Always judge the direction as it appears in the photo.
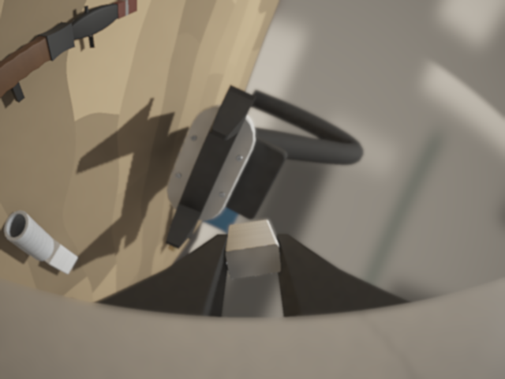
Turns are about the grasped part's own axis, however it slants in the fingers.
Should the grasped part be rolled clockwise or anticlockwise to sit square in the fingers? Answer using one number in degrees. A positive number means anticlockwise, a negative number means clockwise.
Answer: -8
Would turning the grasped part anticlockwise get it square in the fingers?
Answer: no
